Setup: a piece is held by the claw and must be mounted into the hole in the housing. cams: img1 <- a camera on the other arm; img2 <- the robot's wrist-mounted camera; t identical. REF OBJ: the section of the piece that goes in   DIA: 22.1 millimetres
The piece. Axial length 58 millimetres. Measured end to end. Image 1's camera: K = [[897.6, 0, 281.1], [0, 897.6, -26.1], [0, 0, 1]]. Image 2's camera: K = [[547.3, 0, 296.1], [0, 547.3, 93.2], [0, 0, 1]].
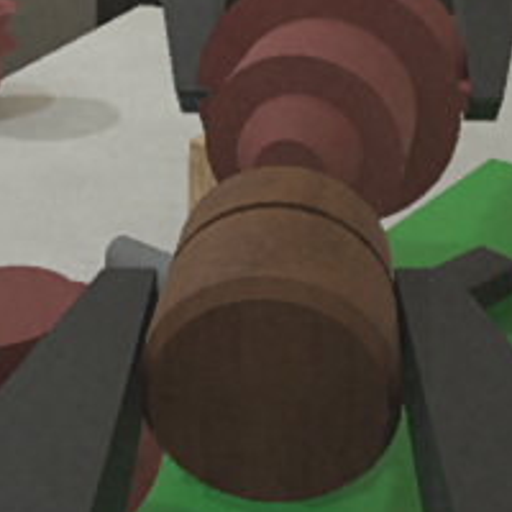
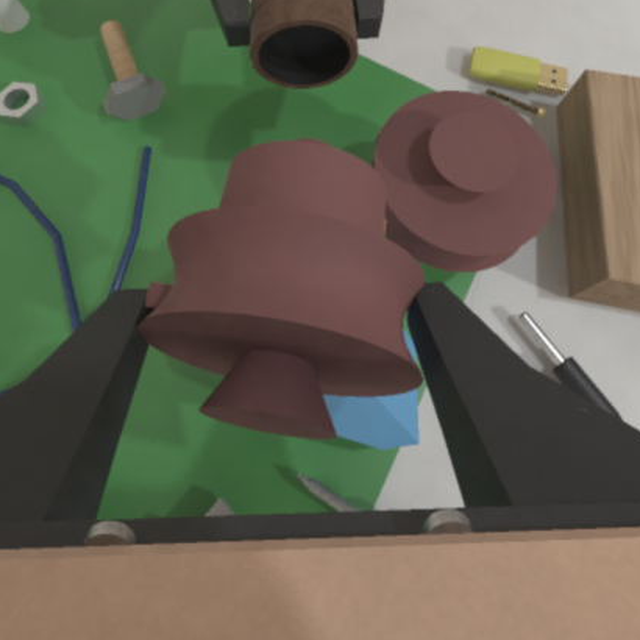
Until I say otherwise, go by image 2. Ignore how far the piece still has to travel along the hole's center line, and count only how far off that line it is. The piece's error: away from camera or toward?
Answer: Away from the camera.

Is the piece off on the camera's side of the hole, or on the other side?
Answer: the other side

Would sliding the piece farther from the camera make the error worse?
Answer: Yes

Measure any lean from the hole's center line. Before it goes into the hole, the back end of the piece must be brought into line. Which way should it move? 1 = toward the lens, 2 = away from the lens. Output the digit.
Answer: 2

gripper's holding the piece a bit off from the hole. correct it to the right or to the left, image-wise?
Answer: to the left

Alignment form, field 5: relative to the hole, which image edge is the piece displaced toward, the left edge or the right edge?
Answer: Right edge

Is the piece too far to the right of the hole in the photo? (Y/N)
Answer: Y

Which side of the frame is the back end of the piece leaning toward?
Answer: Left

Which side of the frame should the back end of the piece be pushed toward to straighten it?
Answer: Right
